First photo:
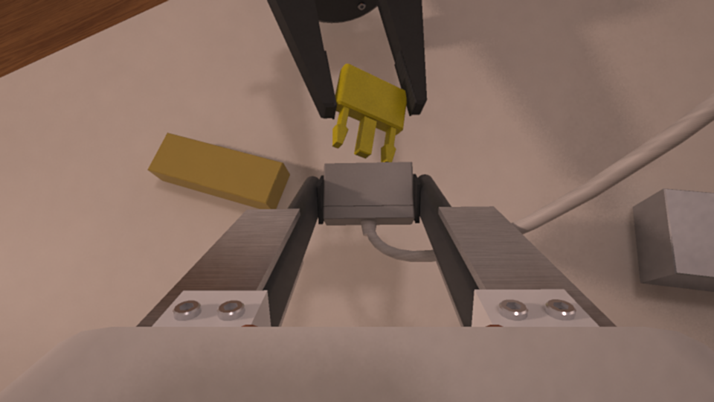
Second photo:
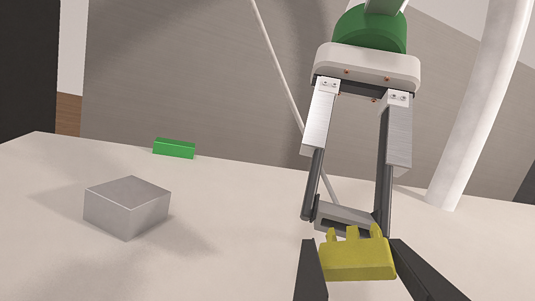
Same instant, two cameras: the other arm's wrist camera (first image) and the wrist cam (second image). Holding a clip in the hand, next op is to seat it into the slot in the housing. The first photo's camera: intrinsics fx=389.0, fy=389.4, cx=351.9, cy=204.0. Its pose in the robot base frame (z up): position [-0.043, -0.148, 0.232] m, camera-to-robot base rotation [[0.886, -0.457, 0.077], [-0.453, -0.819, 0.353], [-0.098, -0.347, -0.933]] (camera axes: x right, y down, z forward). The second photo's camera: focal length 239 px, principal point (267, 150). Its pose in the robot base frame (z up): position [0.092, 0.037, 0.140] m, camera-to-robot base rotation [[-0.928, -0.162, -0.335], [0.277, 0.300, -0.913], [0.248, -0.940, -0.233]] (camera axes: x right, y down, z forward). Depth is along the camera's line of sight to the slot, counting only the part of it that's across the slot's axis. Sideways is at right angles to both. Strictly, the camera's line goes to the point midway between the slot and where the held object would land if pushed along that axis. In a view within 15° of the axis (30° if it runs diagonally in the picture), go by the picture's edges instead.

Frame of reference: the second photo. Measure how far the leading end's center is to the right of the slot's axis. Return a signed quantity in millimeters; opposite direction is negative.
3.7

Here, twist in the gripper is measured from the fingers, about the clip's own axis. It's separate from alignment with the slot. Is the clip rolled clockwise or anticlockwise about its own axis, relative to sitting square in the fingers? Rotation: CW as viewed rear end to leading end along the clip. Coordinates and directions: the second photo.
anticlockwise

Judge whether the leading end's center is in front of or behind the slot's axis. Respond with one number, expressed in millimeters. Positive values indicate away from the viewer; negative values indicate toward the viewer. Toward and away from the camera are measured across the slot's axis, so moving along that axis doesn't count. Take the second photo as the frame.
-1.0

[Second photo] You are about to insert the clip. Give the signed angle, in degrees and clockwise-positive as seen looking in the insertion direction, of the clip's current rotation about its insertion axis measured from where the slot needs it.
-28.4°

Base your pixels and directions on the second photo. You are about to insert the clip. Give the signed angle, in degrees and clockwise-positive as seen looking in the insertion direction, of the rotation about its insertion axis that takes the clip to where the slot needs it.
+28.4°
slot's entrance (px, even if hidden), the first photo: (368, 167)
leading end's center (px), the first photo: (362, 155)
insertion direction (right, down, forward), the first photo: [0.00, 0.96, -0.28]
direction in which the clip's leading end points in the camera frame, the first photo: [-0.16, 0.92, -0.37]
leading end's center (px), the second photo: (352, 229)
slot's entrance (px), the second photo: (346, 228)
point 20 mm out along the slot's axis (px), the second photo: (351, 244)
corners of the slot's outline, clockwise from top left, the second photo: (322, 217), (373, 231), (370, 240), (319, 226)
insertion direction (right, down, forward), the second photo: [0.16, -0.12, 0.98]
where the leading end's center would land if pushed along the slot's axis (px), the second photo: (351, 225)
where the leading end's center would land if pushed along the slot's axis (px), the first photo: (362, 165)
